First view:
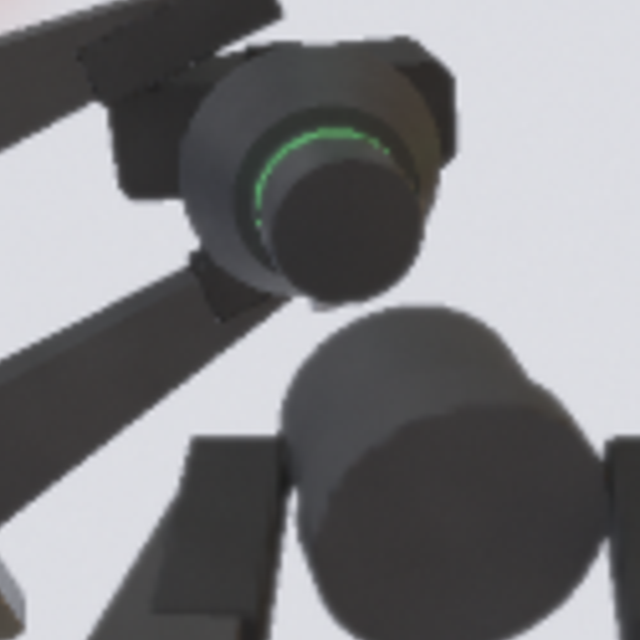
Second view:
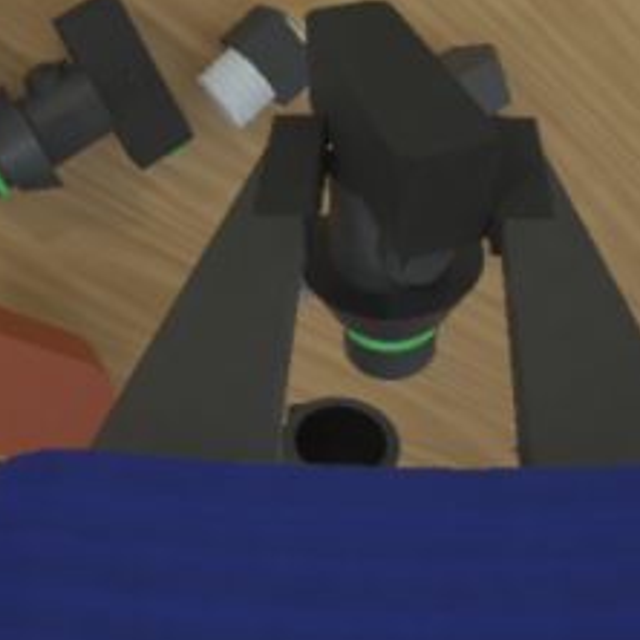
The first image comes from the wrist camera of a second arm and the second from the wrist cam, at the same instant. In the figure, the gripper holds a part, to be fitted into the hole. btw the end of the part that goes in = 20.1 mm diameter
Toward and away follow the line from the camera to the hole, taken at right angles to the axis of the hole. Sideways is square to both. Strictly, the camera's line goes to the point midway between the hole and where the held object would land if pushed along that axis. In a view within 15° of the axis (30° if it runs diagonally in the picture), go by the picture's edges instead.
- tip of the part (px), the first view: [348, 233]
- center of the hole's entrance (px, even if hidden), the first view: [401, 415]
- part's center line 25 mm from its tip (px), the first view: [314, 176]
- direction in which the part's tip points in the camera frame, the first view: [0.19, 0.41, -0.89]
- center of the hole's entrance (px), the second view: [341, 441]
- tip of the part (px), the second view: [390, 347]
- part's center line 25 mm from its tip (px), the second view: [391, 261]
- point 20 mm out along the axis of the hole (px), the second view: [350, 387]
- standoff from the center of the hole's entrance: 29.6 mm
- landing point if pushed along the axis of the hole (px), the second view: [373, 429]
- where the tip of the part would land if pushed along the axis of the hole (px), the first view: [412, 347]
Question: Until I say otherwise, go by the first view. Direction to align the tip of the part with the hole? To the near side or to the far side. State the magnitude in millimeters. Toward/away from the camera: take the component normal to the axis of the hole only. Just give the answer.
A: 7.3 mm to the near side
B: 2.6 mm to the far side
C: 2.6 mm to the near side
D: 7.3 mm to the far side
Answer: D
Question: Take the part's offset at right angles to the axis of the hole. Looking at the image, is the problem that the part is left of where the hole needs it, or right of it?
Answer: It's right of it.
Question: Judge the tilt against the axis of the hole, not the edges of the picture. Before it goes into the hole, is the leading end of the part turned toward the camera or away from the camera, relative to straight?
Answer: toward
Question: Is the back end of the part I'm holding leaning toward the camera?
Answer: No.
